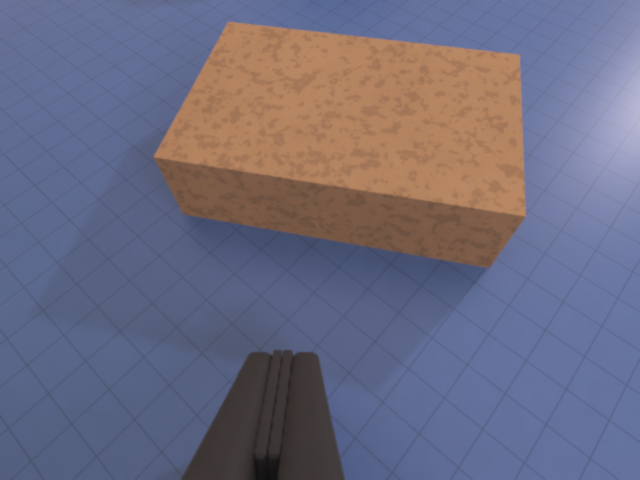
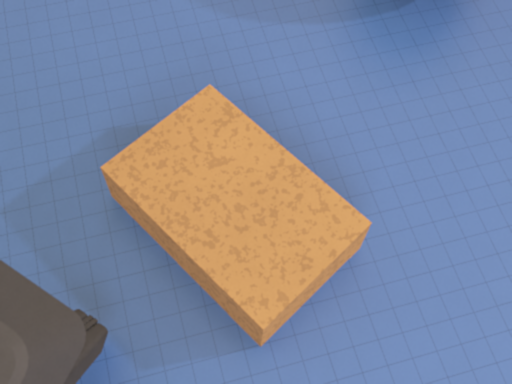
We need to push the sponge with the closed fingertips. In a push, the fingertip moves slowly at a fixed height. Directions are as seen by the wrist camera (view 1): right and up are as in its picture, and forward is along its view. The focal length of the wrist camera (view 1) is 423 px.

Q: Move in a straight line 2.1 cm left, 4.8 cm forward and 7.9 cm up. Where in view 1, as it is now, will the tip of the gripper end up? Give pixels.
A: (234, 95)

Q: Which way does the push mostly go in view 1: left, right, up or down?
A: up

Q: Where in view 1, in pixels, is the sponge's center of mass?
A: (349, 135)

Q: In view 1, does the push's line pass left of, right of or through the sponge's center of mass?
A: Left of it

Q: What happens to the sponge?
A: It slides, and turns clockwise by about 40° (seen from above).

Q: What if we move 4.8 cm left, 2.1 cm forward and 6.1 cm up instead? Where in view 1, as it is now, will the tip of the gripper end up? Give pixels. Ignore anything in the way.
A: (115, 127)

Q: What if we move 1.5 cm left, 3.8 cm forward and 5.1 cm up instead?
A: (247, 172)

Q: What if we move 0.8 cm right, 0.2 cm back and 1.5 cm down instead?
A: (318, 445)
